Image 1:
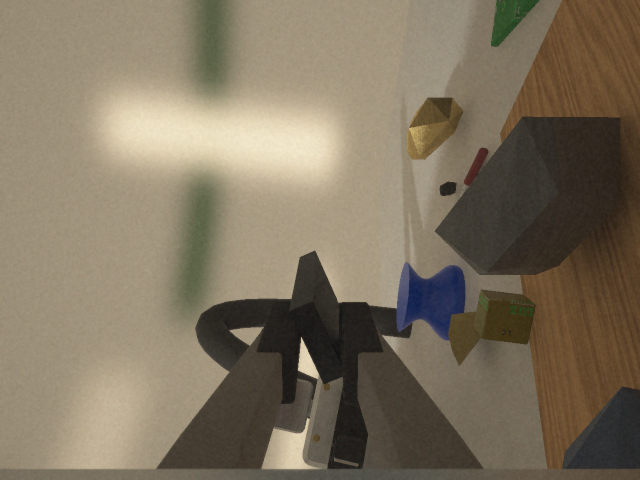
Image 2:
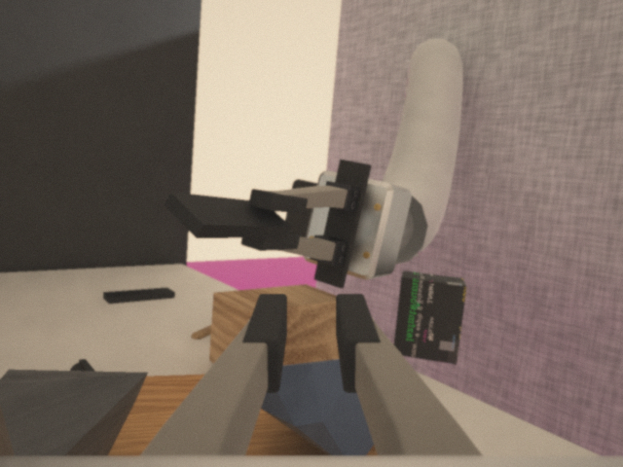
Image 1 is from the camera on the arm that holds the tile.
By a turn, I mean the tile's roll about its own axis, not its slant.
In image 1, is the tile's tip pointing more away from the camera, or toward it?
away
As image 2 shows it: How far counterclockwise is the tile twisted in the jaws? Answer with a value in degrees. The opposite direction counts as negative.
-23.7
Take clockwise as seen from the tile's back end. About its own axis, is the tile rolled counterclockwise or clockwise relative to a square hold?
counterclockwise
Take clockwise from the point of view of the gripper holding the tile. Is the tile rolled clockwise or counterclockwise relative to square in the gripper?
counterclockwise
